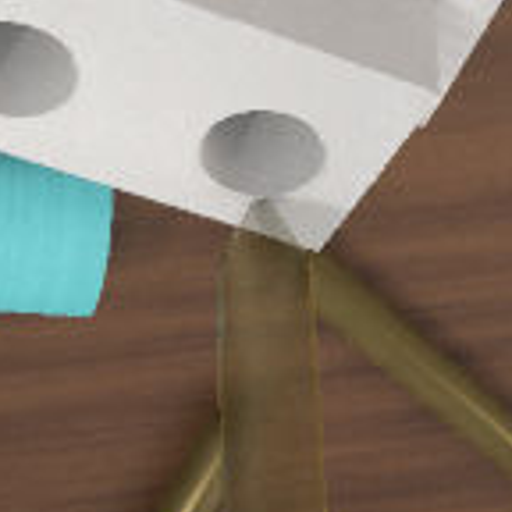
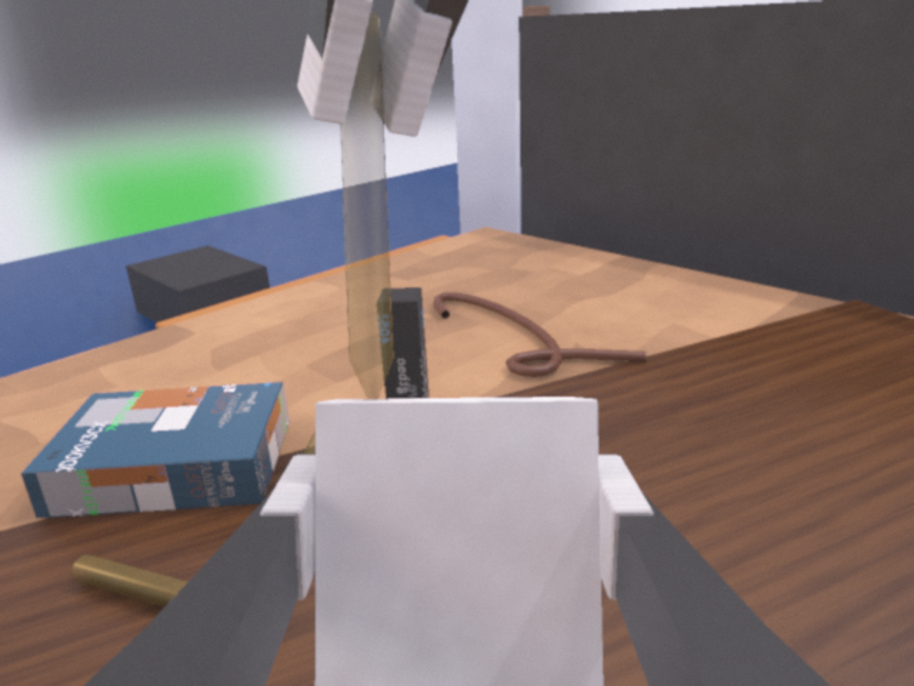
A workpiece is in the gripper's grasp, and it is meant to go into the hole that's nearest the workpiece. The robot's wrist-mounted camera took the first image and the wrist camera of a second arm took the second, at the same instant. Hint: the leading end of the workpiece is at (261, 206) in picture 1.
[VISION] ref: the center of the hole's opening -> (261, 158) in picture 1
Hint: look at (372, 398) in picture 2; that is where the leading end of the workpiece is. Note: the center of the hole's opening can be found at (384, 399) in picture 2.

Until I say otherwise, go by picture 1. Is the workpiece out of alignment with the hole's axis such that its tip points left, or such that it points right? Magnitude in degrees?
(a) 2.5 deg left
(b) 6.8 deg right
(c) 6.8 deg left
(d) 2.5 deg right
a
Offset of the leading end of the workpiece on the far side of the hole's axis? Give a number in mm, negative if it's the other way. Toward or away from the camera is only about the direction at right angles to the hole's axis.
7.7
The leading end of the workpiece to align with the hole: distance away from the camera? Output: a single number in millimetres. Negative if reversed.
-7.7
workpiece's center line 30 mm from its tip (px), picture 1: (270, 427)
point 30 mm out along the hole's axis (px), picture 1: (258, 383)
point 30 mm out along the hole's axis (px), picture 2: (384, 267)
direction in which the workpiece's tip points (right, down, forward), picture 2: [0.04, 1.00, -0.03]
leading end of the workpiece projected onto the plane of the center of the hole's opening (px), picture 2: (372, 399)
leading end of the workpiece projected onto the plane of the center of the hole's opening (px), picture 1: (261, 205)
